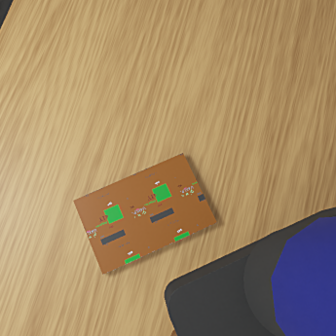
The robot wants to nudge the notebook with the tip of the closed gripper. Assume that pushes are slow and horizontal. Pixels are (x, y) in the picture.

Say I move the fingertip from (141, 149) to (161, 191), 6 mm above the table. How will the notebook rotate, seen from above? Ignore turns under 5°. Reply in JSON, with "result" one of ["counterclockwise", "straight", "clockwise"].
{"result": "clockwise"}

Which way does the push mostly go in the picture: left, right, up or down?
down
